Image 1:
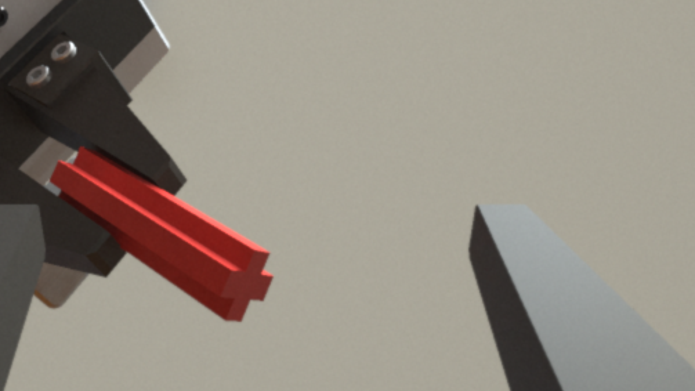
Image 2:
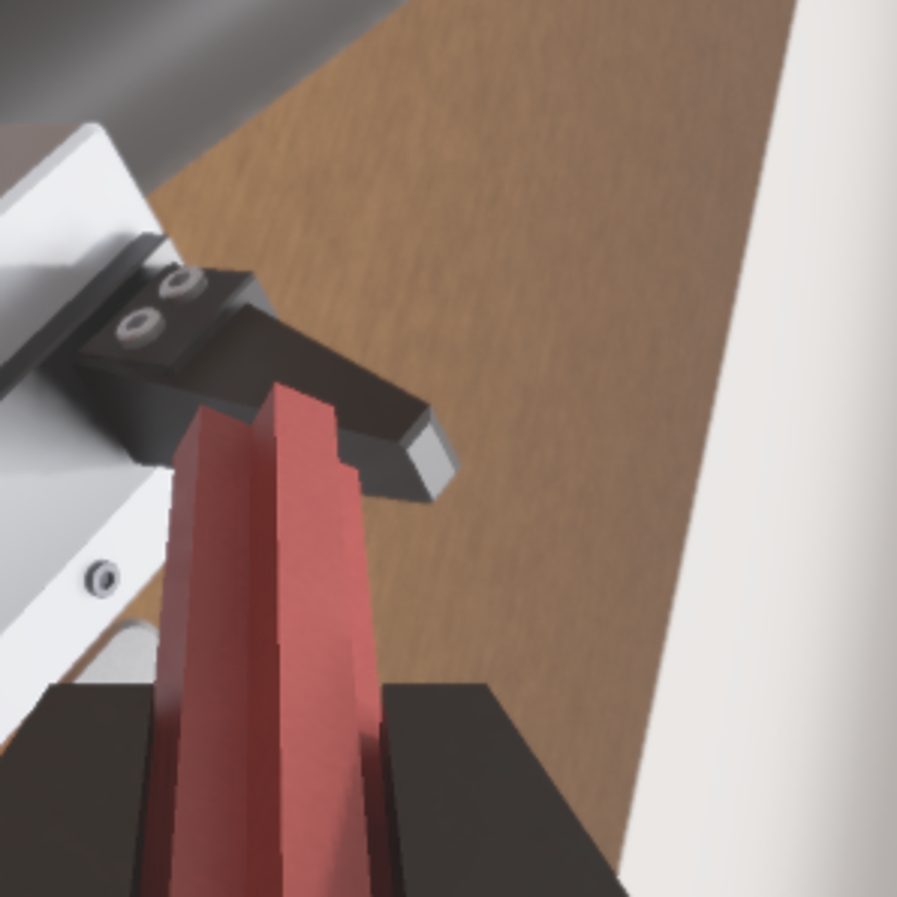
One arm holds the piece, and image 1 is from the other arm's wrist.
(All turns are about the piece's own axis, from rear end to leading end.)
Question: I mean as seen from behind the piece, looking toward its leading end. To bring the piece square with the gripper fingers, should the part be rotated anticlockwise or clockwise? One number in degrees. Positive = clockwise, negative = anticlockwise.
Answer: -26
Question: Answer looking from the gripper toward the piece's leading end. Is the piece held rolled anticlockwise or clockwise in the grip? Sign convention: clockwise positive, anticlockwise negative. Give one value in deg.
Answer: 26
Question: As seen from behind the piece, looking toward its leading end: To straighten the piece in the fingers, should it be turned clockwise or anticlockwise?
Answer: anticlockwise
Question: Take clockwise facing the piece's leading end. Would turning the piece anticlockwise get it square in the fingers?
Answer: no
